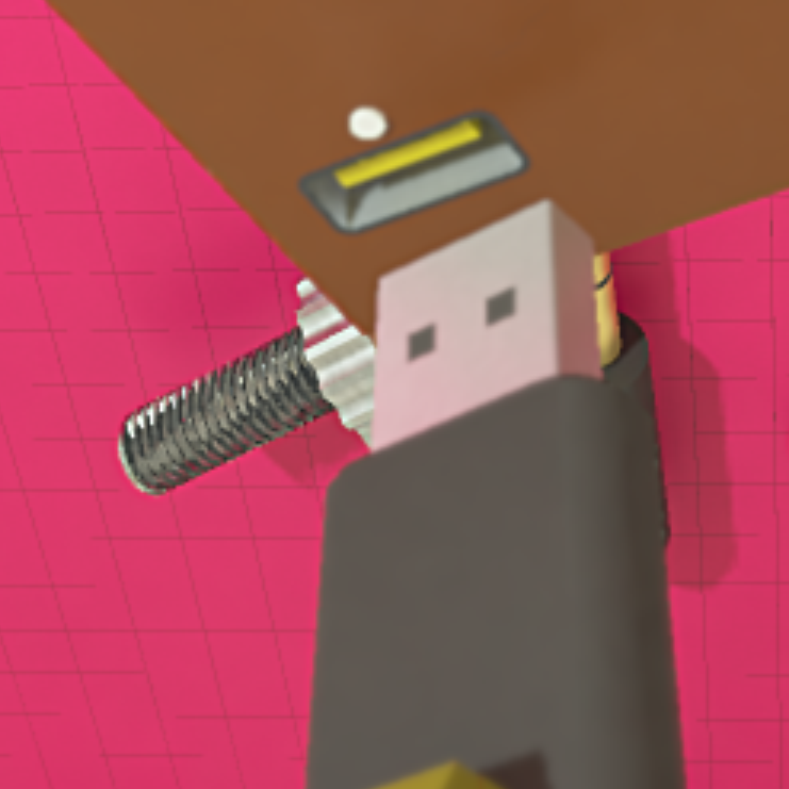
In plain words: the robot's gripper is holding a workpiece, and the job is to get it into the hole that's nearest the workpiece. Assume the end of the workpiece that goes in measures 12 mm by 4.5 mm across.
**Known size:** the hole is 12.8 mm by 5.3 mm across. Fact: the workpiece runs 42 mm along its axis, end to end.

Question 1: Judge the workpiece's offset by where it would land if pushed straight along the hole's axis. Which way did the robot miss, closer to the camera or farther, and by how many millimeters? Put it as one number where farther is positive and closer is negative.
-2.7 mm
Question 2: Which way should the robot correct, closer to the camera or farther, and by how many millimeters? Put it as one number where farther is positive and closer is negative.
+2.7 mm
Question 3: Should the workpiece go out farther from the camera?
Yes
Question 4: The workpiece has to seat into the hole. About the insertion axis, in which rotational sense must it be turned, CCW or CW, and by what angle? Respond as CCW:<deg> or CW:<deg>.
CW:7.3
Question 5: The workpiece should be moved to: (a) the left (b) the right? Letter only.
a
